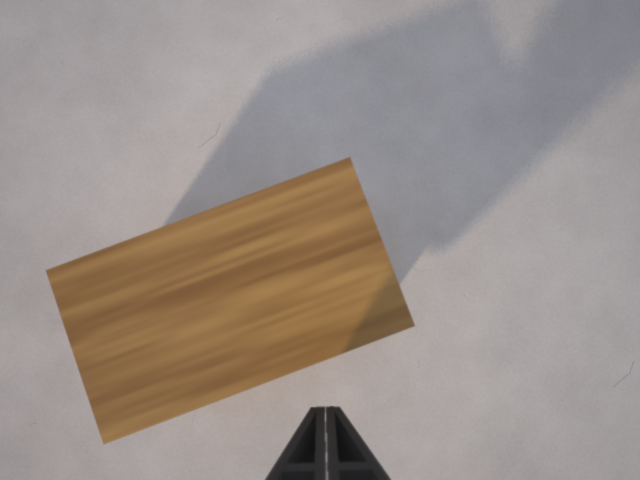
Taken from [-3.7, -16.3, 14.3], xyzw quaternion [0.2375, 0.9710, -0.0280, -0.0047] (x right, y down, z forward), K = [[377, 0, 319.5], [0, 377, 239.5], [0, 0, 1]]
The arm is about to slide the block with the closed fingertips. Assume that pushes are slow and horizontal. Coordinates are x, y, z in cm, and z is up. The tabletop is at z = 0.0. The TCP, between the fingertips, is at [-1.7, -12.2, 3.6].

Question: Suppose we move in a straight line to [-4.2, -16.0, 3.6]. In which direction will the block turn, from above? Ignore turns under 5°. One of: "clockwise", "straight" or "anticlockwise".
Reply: anticlockwise

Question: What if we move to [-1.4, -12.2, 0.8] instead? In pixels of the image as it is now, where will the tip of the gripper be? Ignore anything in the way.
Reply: [316, 395]

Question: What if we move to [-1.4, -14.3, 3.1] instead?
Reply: [282, 357]
